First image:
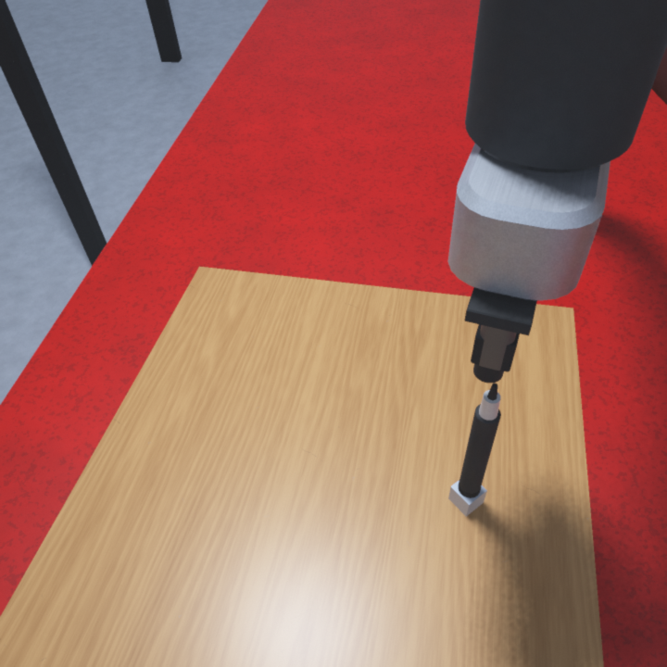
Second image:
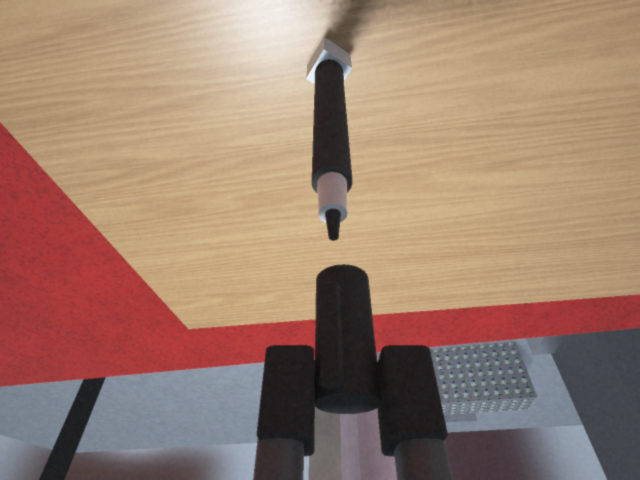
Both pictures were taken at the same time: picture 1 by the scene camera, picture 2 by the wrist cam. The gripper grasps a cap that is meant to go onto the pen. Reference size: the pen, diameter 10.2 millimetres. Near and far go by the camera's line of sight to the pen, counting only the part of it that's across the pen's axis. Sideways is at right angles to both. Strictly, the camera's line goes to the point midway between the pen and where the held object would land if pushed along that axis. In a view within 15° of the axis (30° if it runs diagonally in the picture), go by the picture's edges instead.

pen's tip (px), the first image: (494, 385)
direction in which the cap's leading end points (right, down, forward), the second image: [0.00, -0.74, 0.67]

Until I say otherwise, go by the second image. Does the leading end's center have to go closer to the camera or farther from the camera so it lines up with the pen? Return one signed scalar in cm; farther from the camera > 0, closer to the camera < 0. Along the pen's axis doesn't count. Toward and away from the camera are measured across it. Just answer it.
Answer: -0.50

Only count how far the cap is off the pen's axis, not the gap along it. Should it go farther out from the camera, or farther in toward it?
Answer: Farther in toward the camera, 5.0 mm.
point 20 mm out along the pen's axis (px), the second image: (335, 294)

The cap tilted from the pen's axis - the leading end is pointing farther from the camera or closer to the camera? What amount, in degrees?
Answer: 0°
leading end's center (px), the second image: (342, 279)
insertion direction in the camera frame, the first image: [0.05, 0.68, 0.73]
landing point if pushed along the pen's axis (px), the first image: (484, 386)
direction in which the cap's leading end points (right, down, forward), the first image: [0.05, 0.68, 0.73]
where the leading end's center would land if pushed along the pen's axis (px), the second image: (340, 248)
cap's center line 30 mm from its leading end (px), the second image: (347, 387)
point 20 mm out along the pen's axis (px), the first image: (501, 360)
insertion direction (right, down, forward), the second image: [0.00, -0.74, 0.67]
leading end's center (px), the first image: (488, 372)
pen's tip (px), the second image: (333, 237)

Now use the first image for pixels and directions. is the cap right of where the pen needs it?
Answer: no

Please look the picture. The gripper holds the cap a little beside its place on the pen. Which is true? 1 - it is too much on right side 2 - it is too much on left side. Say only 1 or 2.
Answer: 2
